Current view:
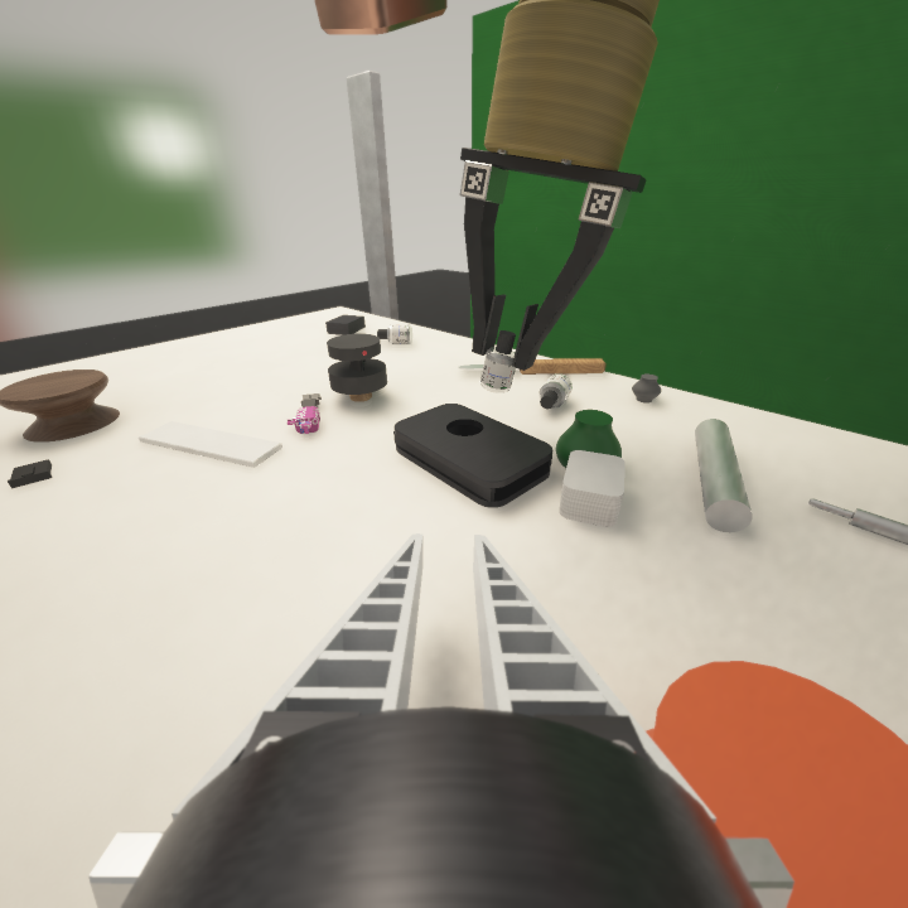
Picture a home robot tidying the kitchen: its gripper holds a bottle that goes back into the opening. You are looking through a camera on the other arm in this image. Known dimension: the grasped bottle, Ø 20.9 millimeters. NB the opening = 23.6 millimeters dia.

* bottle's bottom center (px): [494, 388]
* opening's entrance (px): [464, 427]
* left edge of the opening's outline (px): [446, 426]
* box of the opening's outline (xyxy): [446, 419, 483, 436]
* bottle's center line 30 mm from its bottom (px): [504, 344]
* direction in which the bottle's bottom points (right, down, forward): [-0.17, 0.84, 0.51]
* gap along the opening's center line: 14.8 mm
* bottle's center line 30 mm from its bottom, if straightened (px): [496, 344]
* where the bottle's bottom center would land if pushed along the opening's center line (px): [493, 408]
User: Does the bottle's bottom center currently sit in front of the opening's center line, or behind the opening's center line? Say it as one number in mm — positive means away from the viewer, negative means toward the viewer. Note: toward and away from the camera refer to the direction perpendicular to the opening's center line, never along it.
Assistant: 29.3
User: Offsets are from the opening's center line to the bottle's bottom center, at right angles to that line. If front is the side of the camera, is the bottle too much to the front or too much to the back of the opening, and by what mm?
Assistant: Too much to the back, 29.3 mm.
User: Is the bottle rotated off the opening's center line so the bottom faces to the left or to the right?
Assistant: left
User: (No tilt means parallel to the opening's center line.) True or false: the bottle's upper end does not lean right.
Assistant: false
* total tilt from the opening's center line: 11°
